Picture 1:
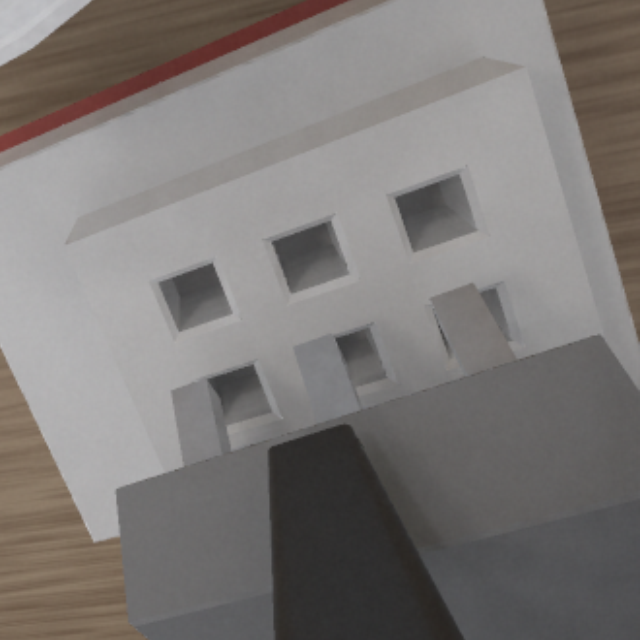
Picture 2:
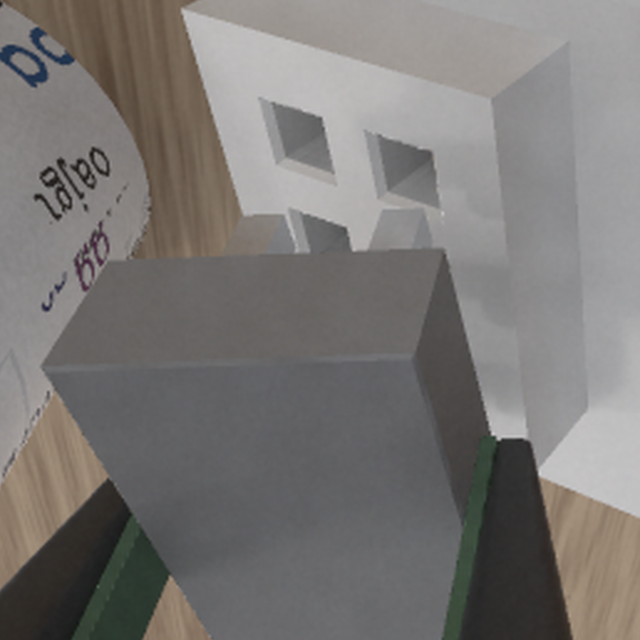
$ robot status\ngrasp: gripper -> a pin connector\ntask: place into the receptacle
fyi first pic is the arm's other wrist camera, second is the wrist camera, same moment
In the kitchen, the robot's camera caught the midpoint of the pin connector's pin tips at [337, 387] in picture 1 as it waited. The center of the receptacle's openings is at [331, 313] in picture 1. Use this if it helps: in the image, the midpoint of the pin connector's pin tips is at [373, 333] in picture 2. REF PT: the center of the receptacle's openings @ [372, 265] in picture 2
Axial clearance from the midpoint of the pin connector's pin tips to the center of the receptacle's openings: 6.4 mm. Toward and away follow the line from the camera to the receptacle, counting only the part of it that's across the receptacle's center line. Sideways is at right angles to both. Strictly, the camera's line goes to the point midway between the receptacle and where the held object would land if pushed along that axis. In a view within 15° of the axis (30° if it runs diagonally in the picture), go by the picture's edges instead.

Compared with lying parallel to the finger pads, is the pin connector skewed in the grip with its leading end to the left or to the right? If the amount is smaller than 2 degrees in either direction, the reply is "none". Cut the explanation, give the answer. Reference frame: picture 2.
none

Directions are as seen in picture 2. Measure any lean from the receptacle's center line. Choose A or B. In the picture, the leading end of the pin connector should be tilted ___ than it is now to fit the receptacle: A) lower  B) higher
A

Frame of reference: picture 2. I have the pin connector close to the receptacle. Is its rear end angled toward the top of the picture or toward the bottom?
Bottom

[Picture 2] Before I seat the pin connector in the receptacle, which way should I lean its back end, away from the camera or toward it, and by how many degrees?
Away from the camera, by 18 degrees.

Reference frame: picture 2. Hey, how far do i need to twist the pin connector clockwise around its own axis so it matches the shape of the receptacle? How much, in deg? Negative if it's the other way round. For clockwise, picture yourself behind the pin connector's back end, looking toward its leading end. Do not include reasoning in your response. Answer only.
4

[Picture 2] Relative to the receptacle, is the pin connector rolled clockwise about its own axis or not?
no

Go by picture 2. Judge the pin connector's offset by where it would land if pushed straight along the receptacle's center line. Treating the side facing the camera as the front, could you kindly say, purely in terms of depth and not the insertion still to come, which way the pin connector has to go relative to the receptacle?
Toward the back

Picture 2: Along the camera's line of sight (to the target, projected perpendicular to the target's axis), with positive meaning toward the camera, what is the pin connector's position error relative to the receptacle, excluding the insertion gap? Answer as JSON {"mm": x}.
{"mm": 1.8}

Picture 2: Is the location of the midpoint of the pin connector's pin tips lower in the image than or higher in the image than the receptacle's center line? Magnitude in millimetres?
lower, 4.8 mm

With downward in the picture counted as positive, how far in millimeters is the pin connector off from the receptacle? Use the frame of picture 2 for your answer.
+4.8 mm

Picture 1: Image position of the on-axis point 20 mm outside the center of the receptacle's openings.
[370, 403]

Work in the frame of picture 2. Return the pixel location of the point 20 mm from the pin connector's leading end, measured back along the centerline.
[319, 499]

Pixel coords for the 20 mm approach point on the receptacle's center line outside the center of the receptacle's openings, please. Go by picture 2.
[220, 390]

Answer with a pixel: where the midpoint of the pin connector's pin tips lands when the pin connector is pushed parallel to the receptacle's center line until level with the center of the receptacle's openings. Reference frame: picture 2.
[415, 295]

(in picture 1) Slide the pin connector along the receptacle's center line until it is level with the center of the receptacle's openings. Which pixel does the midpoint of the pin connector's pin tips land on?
[327, 360]

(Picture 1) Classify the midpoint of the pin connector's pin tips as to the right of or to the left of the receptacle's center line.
left

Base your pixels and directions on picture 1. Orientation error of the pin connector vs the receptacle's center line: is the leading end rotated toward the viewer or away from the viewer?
toward

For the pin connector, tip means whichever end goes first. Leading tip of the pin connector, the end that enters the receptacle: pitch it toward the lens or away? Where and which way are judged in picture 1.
Away
